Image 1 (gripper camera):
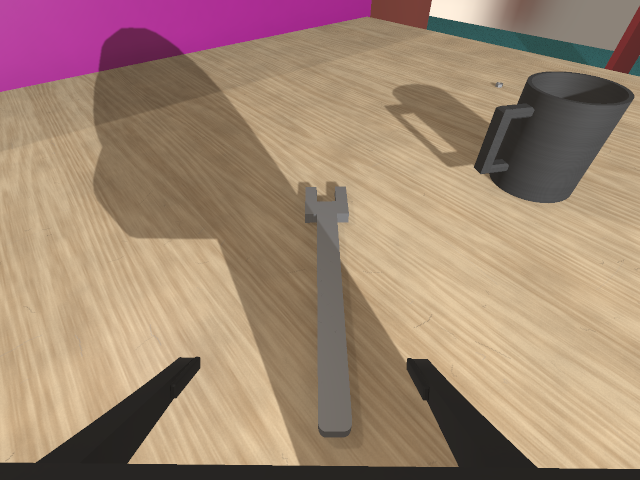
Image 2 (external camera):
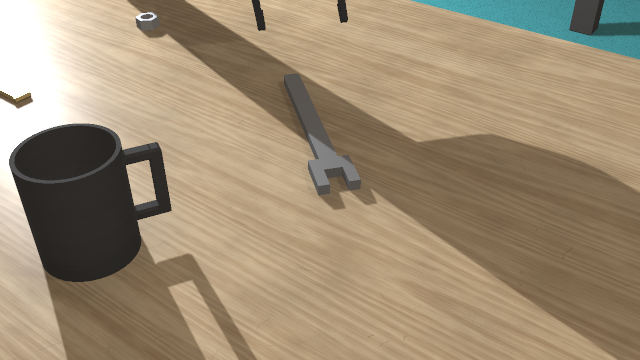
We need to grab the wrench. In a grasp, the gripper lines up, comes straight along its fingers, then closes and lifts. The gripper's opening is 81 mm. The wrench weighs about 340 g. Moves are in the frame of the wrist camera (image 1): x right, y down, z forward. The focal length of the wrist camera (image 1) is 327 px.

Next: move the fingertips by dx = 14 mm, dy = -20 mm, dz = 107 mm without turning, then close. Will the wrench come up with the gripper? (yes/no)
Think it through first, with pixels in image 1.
Open fingertips: (273, 278) and (386, 279)
Their height above the table: 9 mm
Way in: clear.
The fingers overlap it by 4 mm from their tips.
Width at the pads: 17 mm
Once gripped, the pads press on it head-on.
Weight: about 340 g
Center of mass: (328, 265)
The pads can hold that.
Answer: yes

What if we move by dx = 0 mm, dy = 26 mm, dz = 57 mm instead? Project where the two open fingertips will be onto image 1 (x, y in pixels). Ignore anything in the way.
(237, 370) and (379, 371)

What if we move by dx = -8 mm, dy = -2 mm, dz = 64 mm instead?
(226, 318) and (363, 319)

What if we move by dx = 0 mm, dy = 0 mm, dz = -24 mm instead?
(173, 390) and (426, 392)

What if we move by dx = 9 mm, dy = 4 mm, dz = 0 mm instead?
(222, 373) and (428, 374)

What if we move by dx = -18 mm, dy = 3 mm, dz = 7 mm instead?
(163, 362) and (358, 363)

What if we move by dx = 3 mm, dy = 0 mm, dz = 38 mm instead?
(234, 334) and (392, 335)

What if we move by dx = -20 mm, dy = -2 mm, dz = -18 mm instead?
(122, 376) and (360, 378)

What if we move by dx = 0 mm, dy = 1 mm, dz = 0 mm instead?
(200, 364) and (406, 365)
